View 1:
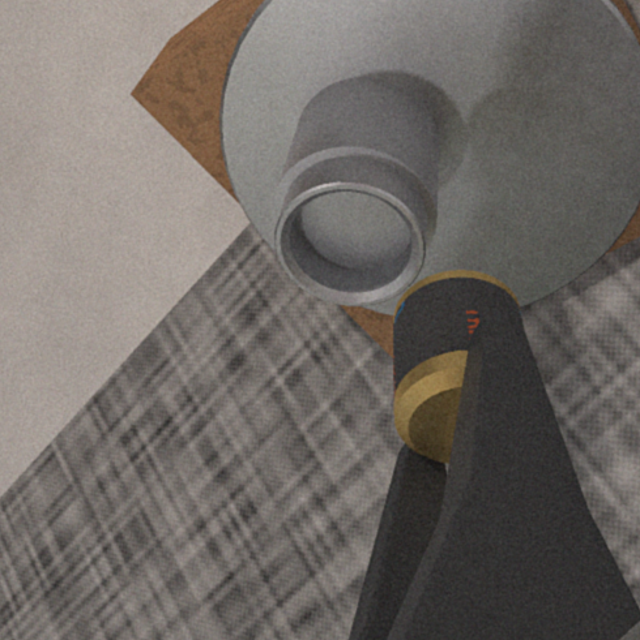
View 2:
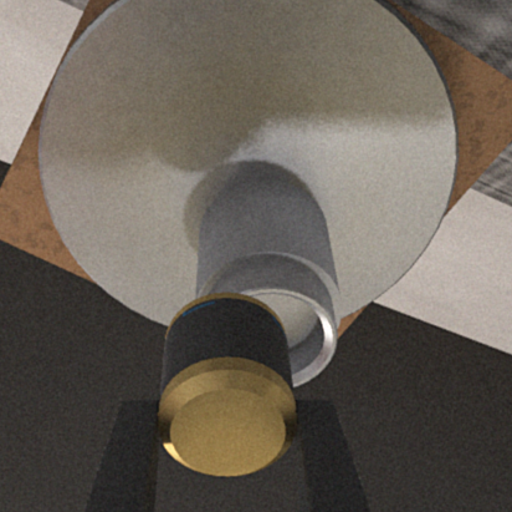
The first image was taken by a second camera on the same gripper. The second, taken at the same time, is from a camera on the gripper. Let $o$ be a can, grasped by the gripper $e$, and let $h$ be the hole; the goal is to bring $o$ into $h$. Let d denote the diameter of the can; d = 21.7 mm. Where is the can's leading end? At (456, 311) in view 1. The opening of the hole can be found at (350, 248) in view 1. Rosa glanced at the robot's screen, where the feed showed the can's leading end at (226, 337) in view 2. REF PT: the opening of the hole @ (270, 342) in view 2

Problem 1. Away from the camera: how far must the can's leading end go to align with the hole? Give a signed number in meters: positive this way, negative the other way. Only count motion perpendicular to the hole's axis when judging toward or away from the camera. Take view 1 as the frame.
0.0033

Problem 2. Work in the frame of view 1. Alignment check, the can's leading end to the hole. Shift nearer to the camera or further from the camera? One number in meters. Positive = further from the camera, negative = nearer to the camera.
0.0033

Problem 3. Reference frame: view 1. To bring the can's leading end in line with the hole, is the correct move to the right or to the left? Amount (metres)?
Left, 0.0202 m

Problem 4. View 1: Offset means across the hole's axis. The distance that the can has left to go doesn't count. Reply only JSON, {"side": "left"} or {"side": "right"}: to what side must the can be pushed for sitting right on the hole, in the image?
{"side": "left"}

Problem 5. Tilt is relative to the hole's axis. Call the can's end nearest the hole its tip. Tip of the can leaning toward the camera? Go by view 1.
Yes
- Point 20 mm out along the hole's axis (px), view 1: (338, 314)
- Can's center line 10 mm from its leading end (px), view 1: (460, 352)
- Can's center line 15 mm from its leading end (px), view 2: (227, 389)
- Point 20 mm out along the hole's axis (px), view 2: (274, 408)
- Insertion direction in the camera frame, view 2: [0.00, -0.61, 0.79]
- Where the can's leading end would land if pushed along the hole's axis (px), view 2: (226, 272)
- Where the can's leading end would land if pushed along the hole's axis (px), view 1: (456, 244)

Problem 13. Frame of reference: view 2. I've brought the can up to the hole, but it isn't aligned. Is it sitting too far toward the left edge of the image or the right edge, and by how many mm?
The left edge, 8.6 mm

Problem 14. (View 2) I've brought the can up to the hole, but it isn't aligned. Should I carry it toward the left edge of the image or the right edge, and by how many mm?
The right edge, 8.6 mm

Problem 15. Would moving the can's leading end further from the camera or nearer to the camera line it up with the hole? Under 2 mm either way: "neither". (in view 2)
Further

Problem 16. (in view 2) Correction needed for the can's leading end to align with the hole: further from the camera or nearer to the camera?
Further
